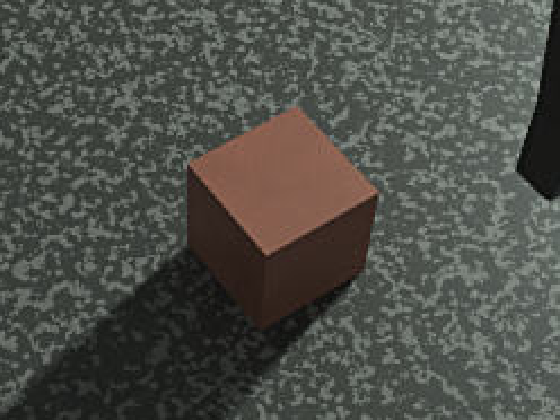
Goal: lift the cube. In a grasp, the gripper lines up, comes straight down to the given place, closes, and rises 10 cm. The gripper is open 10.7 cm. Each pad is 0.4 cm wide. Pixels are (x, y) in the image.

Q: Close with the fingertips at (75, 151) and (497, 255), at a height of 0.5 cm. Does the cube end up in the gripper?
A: No
